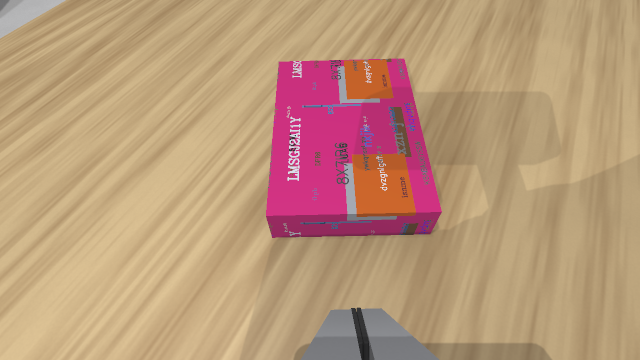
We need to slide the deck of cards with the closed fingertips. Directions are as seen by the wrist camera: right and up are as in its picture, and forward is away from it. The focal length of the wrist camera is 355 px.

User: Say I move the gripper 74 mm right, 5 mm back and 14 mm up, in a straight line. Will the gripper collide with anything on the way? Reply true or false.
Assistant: false

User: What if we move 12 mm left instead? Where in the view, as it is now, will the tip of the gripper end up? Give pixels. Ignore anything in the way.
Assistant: (318, 317)

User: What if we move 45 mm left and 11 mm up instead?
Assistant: (214, 283)
